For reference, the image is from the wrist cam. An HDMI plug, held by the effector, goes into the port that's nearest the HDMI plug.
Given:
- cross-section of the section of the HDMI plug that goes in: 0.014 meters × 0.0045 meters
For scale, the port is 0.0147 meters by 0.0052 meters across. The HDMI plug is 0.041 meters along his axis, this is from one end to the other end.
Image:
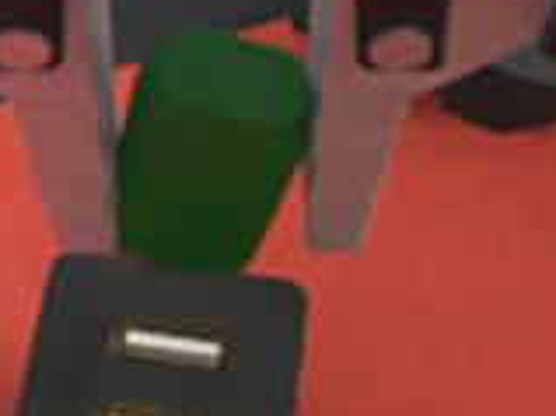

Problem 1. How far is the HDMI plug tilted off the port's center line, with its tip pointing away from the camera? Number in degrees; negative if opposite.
3
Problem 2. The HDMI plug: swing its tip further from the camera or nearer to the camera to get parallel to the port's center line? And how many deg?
3 degrees nearer
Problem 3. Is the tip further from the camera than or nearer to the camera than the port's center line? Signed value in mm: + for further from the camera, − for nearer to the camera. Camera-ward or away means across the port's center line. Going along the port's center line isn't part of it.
1.6
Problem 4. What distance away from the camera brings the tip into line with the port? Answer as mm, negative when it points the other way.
-1.6
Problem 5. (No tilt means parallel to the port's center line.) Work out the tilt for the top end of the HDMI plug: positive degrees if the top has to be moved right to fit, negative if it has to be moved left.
-10°
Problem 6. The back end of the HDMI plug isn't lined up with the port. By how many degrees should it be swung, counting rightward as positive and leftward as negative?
-10°
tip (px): (169, 259)
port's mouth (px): (172, 341)
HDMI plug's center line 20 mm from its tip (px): (197, 179)
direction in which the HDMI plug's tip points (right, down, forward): [-0.16, 0.41, 0.90]
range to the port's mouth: 18.6 cm
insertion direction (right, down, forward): [0.01, 0.45, 0.89]
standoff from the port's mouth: 19.5 mm
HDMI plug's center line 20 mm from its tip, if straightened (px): (162, 171)
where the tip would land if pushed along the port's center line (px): (175, 328)
